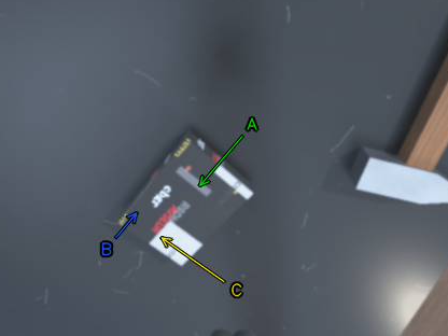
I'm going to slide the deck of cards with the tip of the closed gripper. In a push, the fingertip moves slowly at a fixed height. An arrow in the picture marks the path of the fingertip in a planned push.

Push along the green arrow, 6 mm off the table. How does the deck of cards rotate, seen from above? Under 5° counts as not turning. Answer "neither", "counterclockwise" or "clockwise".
neither
